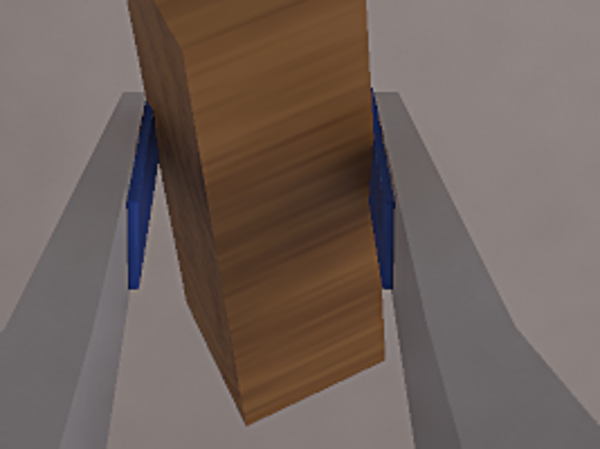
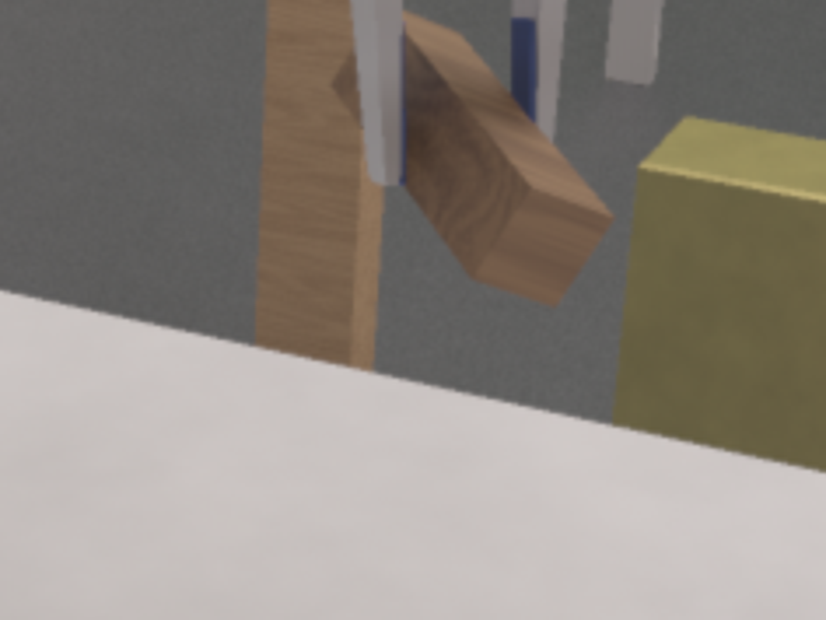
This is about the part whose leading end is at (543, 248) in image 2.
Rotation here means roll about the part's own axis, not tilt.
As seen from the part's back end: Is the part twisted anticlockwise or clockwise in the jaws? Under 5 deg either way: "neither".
anticlockwise
